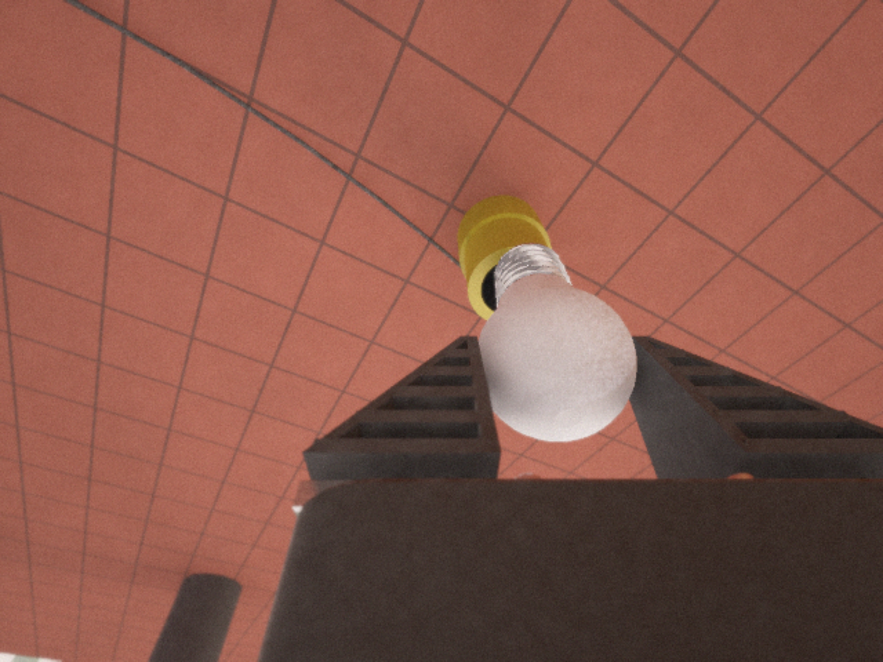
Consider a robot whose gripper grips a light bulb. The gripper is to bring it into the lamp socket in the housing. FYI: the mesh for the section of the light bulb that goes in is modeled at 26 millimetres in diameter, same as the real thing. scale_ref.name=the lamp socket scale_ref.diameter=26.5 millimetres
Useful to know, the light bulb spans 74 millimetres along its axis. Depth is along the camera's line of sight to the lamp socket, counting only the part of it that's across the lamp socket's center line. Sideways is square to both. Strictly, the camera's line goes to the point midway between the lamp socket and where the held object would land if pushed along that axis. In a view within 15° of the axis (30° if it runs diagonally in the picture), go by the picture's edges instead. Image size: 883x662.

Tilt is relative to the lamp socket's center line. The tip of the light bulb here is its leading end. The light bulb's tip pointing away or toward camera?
away
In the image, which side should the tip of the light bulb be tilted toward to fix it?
Left
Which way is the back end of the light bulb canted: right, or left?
It's canted left.
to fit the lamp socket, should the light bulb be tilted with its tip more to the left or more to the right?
left
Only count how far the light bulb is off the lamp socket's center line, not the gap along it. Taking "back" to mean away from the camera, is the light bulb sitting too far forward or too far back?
too far forward
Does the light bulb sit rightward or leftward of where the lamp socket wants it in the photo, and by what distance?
Rightward, 7 mm
